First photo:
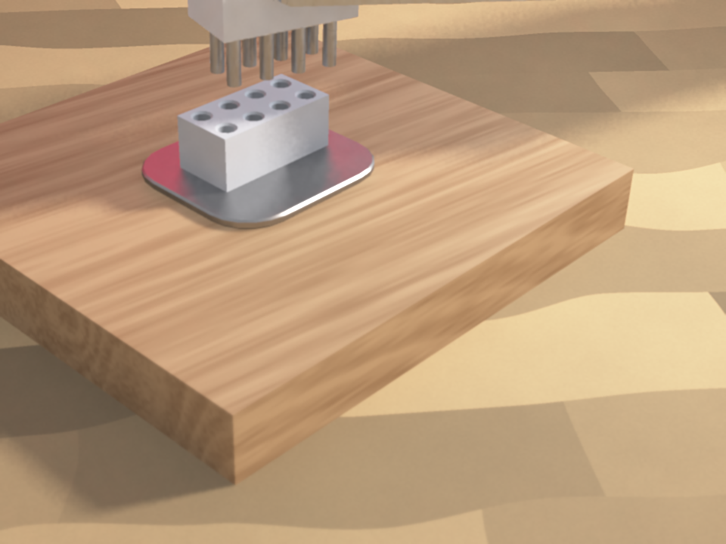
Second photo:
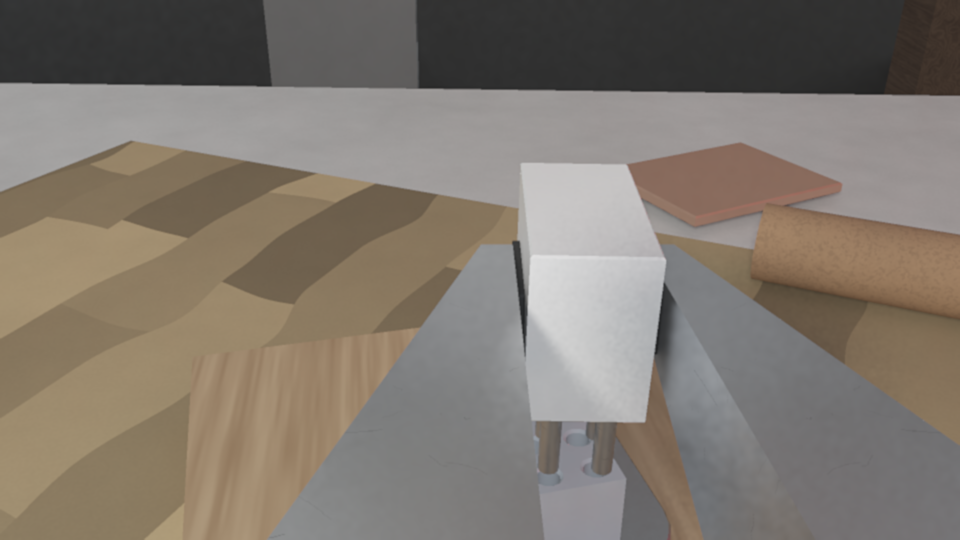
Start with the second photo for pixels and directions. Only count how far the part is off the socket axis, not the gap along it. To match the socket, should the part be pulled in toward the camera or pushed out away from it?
Pushed out
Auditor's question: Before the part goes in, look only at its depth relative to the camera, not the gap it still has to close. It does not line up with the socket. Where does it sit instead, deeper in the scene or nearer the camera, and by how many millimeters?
Nearer the camera, 6.1 mm
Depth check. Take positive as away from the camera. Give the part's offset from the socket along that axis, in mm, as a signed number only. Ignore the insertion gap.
-6.1
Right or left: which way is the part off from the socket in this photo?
It's off to the right.
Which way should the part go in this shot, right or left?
It should go left.
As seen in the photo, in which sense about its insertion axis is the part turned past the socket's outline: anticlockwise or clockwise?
clockwise
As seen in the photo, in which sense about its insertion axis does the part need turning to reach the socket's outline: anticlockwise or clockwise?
anticlockwise
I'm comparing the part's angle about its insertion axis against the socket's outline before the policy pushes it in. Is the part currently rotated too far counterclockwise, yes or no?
No.
